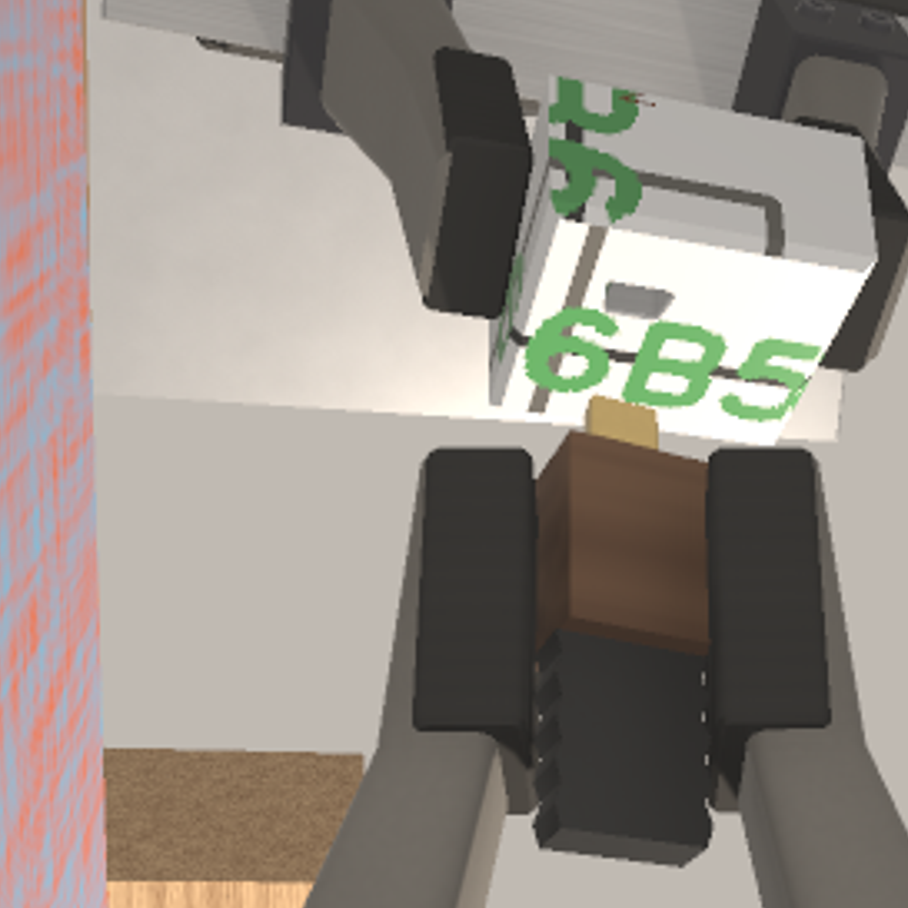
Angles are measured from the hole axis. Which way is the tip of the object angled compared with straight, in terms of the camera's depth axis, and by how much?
Toward the camera, 2°

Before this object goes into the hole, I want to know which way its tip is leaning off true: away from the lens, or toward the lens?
Toward the lens

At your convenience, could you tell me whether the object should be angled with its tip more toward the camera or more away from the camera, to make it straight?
Away

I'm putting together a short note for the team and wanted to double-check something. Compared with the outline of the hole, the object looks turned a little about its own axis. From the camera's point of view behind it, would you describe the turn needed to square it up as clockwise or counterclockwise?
Counterclockwise

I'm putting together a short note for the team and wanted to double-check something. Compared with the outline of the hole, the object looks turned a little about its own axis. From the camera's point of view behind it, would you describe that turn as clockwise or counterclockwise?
Clockwise

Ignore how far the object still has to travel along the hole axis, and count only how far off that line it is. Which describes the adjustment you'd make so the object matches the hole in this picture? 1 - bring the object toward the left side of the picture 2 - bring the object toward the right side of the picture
2

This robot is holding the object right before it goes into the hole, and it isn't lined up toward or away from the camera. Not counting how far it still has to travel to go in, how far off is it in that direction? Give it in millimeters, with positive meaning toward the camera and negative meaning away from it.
+7 mm

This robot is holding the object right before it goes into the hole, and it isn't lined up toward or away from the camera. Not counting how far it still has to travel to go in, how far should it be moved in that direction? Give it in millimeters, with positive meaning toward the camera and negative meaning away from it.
-7 mm

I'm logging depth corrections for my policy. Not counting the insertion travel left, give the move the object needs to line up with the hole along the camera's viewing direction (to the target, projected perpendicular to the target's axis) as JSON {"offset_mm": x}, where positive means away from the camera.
{"offset_mm": 7}
